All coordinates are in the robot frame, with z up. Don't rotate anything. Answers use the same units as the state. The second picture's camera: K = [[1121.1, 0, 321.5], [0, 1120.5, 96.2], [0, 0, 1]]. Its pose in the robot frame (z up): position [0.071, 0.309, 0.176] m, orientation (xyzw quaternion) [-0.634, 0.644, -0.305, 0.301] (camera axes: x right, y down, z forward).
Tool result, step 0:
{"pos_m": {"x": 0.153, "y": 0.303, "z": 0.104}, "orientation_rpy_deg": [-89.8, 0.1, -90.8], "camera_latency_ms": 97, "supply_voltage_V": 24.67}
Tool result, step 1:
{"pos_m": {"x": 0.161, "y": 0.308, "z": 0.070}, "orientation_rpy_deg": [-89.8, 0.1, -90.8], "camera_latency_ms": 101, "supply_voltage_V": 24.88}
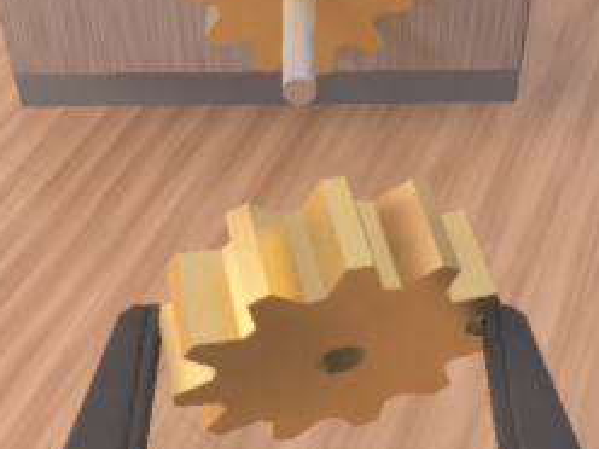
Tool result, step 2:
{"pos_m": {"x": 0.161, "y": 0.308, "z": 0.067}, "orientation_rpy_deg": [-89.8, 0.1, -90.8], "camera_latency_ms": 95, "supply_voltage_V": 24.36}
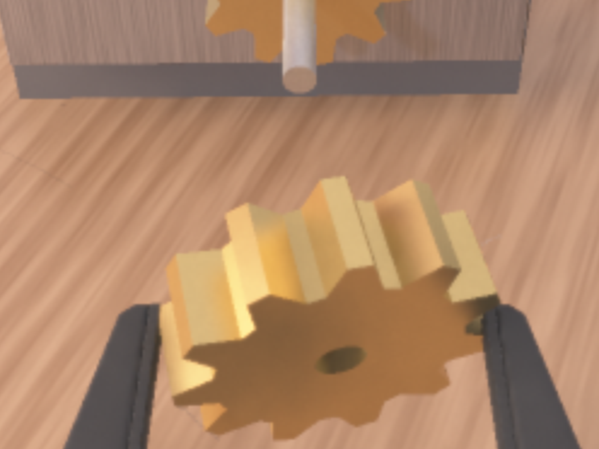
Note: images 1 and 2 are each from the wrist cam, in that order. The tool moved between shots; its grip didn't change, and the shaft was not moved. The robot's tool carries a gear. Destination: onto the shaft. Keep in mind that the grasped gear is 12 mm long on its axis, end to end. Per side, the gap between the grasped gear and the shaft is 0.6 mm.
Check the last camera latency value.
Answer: 95 ms
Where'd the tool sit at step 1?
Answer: {"x": 0.161, "y": 0.308, "z": 0.070}
